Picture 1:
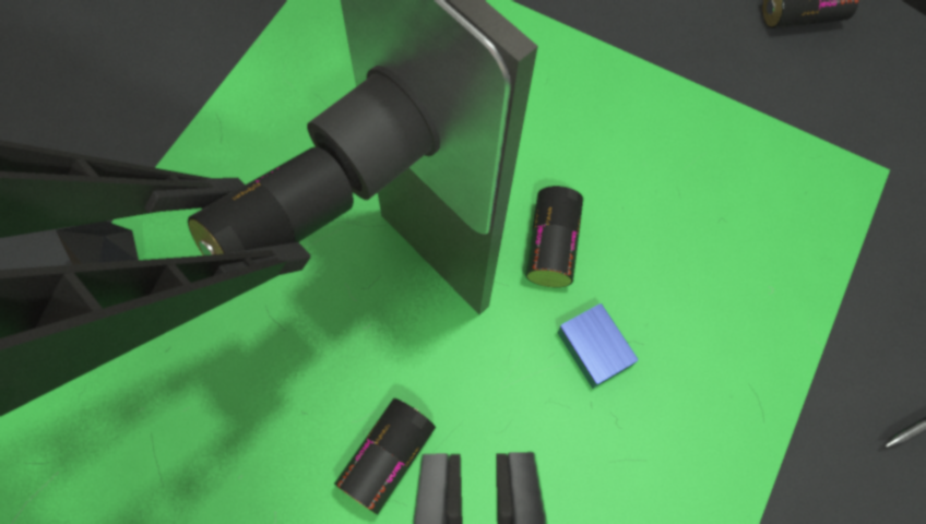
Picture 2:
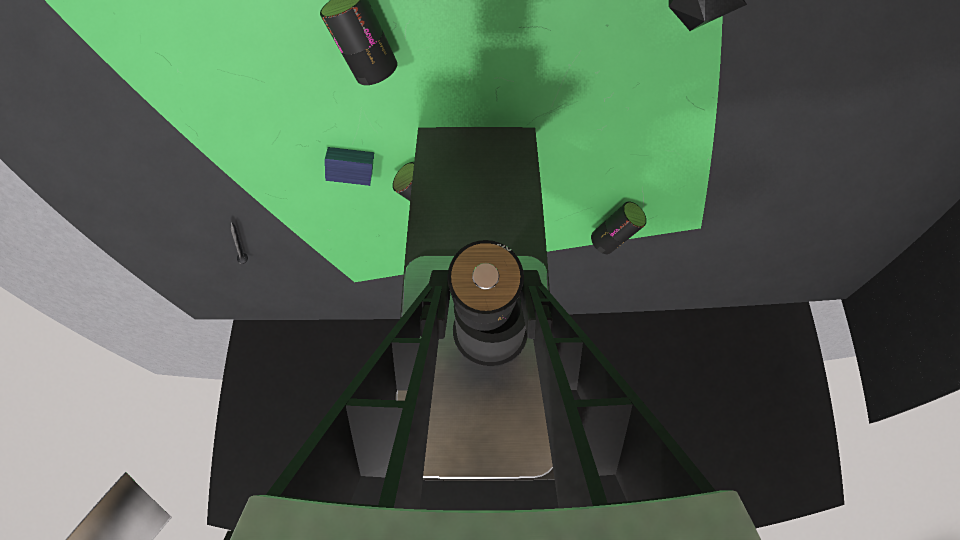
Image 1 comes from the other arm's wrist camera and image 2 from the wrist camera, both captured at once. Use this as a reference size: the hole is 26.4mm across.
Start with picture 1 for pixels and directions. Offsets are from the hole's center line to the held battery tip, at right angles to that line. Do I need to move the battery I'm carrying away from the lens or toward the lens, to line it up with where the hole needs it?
I need to move it away from the lens.

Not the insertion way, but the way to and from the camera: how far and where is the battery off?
2 mm too close to the camera

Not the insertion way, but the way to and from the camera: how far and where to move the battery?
2 mm farther from the camera

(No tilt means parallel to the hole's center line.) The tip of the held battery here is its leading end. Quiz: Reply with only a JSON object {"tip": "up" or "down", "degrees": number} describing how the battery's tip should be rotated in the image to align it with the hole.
{"tip": "up", "degrees": 6}

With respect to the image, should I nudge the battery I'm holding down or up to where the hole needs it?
up

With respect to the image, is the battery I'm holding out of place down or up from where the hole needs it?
down

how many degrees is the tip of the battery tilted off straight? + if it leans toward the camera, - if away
-13°

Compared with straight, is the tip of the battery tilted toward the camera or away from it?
The tip is tilted 13° away from the camera.
